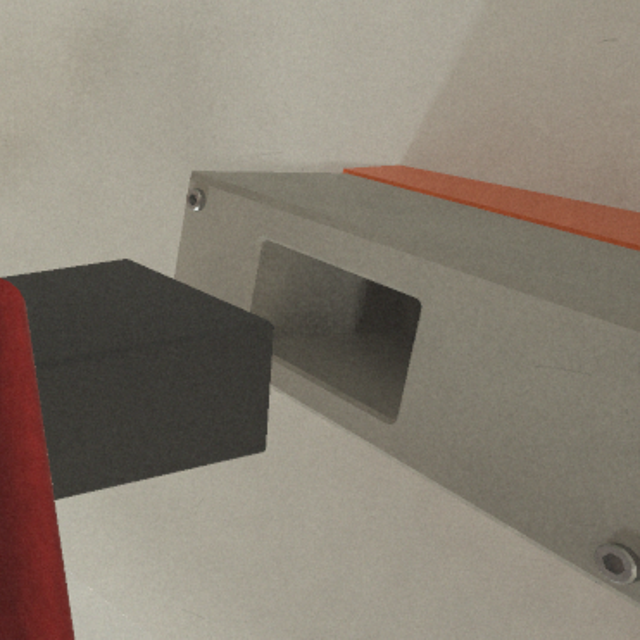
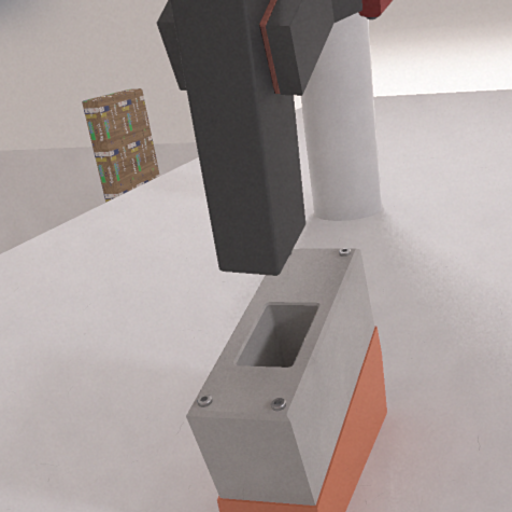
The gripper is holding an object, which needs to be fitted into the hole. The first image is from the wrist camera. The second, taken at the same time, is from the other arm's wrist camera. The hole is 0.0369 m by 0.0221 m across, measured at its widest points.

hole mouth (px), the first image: x=320, y=322
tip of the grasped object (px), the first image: x=193, y=345
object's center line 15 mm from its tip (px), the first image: x=118, y=359
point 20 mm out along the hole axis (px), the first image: x=231, y=325
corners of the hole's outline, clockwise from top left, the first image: x=259, y=238, x=419, y=300, x=392, y=422, x=241, y=338
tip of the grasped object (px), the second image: x=264, y=248
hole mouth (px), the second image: x=278, y=332
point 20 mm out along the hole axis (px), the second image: x=266, y=290
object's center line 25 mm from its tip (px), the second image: x=256, y=185
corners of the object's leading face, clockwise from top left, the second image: x=253, y=223, x=303, y=226, x=277, y=276, x=222, y=271
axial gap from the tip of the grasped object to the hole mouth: 34 mm
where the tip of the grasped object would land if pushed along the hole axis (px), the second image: x=284, y=321
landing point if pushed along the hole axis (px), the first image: x=350, y=338
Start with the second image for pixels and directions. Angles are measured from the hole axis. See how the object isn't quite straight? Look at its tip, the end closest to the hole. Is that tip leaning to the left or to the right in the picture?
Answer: Left
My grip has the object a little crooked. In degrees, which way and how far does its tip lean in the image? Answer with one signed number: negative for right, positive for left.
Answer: 7°
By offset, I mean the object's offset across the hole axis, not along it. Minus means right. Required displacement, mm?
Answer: 4 mm
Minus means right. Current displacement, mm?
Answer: -4 mm
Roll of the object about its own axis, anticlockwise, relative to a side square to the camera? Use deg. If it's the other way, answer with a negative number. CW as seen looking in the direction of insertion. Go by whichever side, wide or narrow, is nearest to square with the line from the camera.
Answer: -21
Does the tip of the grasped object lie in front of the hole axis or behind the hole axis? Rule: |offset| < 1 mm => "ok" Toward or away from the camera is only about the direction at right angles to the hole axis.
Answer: behind
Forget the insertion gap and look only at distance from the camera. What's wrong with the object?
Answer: Too far from the camera.
